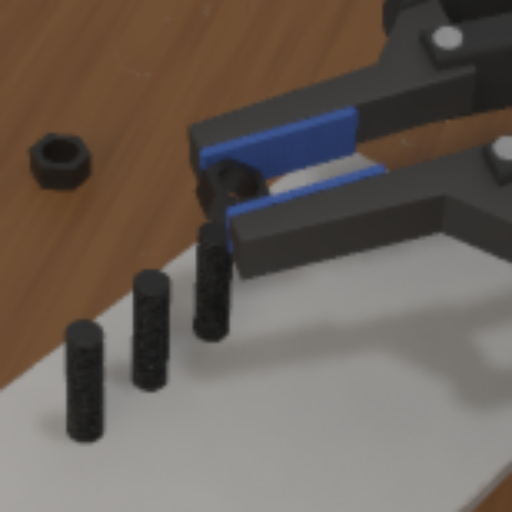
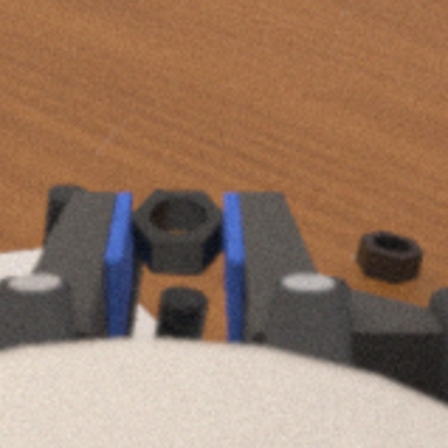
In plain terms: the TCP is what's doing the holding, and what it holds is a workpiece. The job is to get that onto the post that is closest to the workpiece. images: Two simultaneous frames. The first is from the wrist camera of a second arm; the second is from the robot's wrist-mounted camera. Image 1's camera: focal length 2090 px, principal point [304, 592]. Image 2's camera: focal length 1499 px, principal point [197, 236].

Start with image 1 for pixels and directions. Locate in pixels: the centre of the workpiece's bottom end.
[227, 206]

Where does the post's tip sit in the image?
[216, 231]

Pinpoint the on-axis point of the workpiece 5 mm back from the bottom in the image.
[238, 182]

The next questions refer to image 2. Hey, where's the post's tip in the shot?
[185, 296]

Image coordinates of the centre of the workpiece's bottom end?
[178, 250]

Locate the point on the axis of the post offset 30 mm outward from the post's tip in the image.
[223, 53]

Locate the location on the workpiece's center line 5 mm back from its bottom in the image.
[178, 216]

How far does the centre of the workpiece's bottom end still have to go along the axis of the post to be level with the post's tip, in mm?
6 mm

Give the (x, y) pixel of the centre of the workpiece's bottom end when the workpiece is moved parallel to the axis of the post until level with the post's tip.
[170, 298]

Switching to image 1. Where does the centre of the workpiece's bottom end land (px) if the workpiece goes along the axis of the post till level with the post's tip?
[225, 237]

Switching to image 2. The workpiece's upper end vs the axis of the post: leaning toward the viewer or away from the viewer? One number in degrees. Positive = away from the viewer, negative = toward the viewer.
-15

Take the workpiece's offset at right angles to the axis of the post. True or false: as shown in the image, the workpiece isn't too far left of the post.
False

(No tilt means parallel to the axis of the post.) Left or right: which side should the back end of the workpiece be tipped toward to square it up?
Right

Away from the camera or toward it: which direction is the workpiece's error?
Toward the camera.

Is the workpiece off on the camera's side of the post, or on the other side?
the camera's side

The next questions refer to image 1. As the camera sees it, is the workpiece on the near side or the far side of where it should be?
the near side

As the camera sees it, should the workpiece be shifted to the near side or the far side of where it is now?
the far side
